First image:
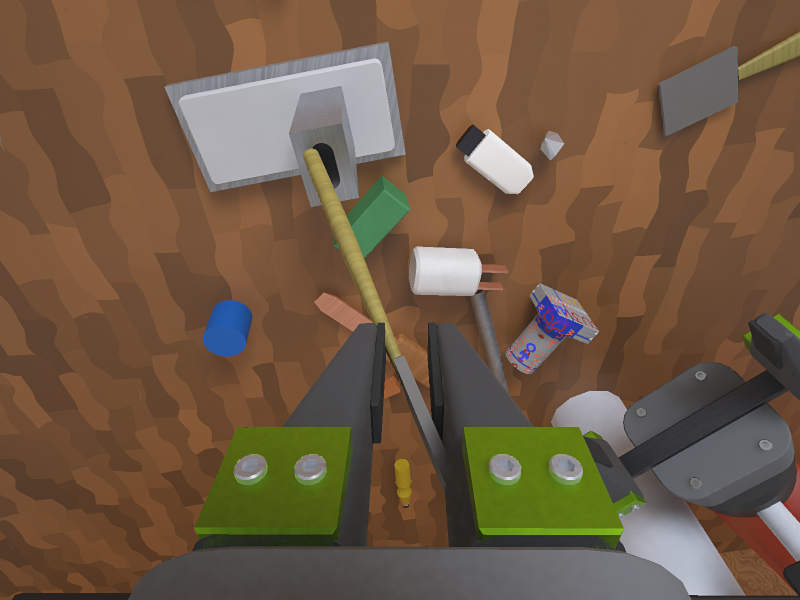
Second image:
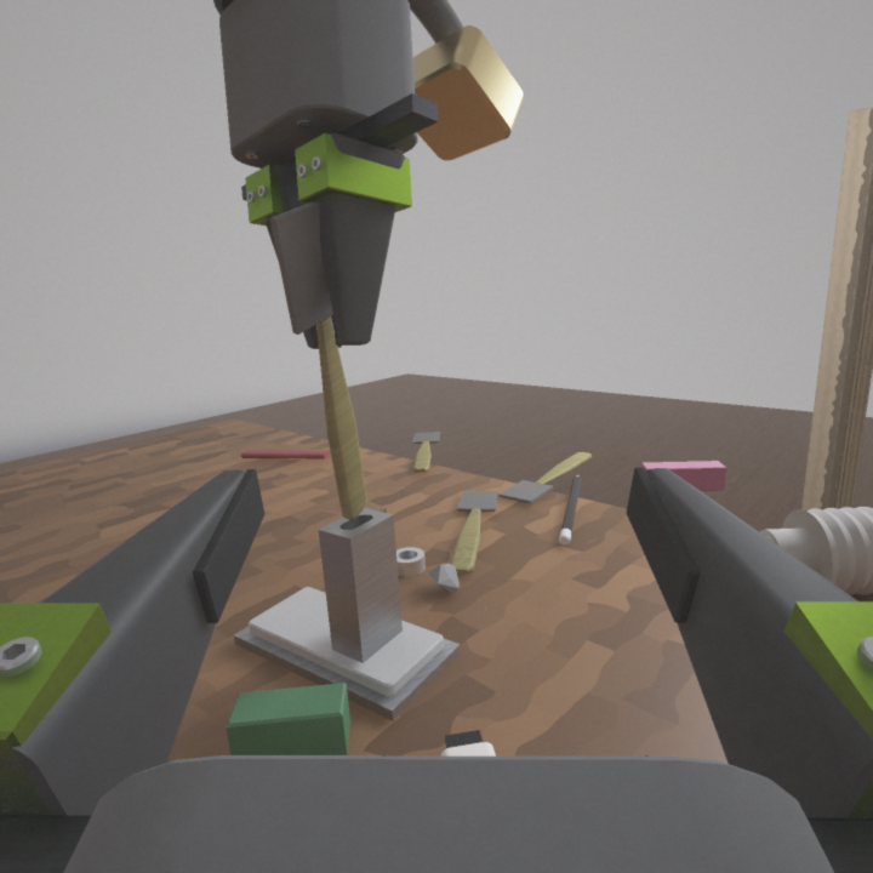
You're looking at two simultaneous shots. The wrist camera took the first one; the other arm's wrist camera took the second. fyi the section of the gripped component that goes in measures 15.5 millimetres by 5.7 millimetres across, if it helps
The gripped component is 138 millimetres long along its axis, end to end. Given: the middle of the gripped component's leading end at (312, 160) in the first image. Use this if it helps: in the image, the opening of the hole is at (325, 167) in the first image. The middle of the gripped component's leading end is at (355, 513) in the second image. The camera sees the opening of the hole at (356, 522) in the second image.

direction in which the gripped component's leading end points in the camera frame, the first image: [-0.35, -0.74, 0.58]
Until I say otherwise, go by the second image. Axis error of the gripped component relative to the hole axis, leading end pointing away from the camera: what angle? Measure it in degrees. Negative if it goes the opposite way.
21
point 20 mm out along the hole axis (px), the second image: (352, 480)
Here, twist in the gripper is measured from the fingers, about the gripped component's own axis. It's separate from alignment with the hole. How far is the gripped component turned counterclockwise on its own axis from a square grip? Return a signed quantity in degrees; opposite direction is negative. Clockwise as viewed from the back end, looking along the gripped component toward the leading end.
8
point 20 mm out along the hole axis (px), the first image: (324, 188)
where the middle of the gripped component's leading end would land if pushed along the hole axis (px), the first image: (312, 158)
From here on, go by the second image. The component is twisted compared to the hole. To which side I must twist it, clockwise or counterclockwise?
Clockwise
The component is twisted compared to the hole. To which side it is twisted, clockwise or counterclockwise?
Counterclockwise
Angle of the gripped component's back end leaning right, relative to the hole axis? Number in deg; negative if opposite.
-3
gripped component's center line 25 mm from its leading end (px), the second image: (349, 472)
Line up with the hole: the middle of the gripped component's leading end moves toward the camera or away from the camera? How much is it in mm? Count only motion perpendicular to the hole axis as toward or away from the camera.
5.7 mm toward
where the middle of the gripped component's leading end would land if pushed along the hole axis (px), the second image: (356, 517)
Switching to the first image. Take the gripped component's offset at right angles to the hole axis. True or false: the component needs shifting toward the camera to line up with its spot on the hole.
False
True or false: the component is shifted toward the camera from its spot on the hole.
True
